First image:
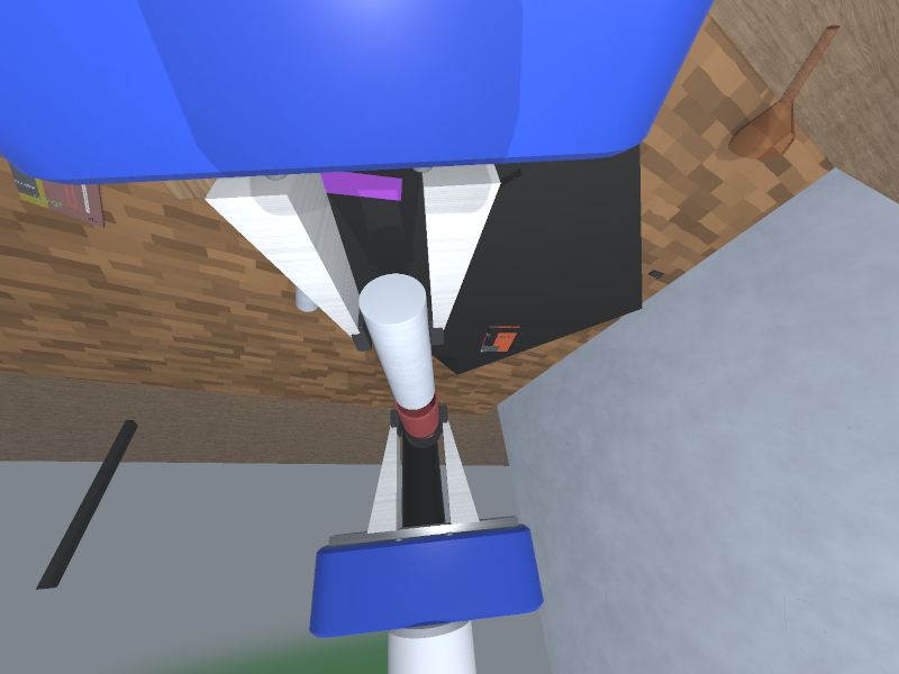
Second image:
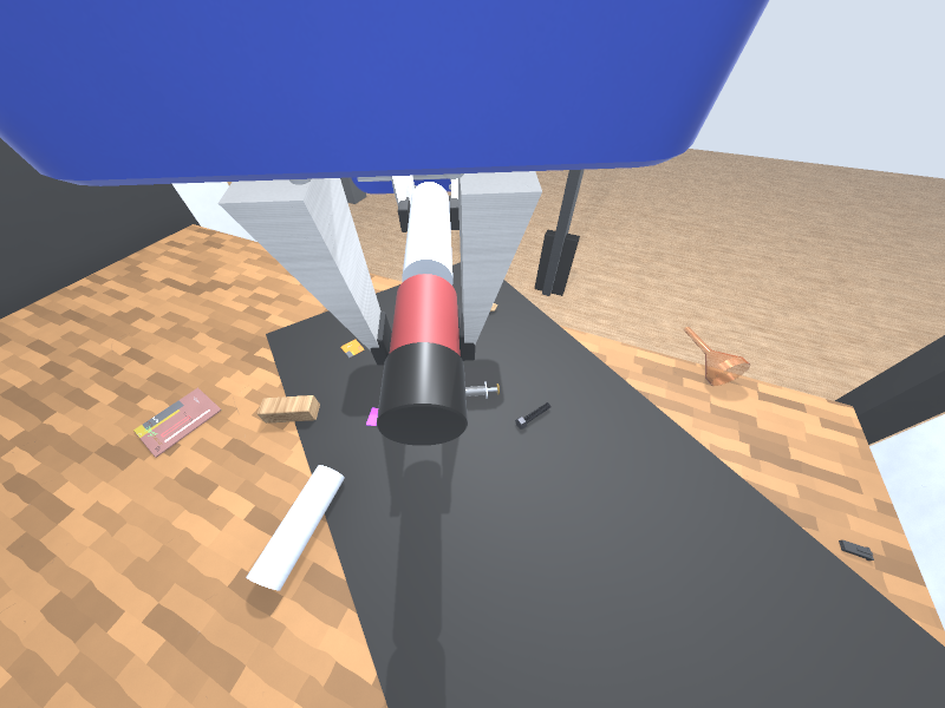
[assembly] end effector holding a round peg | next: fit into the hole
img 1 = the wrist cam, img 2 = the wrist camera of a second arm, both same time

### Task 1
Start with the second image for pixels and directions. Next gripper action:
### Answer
It's lined up and straight, so slide it straight in.
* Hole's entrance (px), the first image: (416, 398)
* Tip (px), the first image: (414, 390)
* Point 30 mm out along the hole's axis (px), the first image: (412, 380)
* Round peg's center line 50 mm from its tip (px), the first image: (405, 354)
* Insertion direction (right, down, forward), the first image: [0.00, 0.55, 0.84]
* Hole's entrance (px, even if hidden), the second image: (427, 298)
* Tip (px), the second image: (427, 281)
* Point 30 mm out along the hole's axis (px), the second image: (428, 266)
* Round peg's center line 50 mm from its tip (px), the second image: (429, 235)
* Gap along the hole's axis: 15 mm
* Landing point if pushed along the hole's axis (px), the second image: (427, 298)
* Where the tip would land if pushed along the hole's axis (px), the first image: (416, 398)
